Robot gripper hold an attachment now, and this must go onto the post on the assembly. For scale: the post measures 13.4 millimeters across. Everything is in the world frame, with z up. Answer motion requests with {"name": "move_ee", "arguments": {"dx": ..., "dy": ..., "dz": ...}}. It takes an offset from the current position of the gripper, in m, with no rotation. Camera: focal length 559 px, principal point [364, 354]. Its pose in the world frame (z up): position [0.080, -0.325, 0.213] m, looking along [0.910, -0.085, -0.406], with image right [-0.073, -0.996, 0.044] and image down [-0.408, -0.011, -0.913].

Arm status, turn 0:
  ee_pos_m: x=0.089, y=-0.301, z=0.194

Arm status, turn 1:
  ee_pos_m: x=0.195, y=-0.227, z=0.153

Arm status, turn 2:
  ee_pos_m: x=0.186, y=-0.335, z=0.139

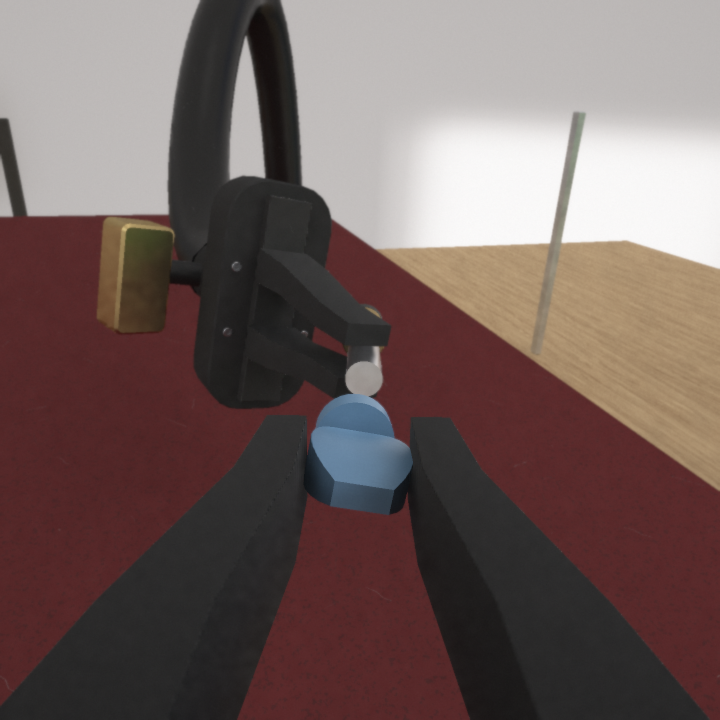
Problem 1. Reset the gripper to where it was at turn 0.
{"name": "move_ee", "arguments": {"dx": -0.097, "dy": 0.034, "dz": 0.055}}
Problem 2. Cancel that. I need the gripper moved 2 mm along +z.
{"name": "move_ee", "arguments": {"dx": 0.000, "dy": 0.000, "dz": 0.002}}
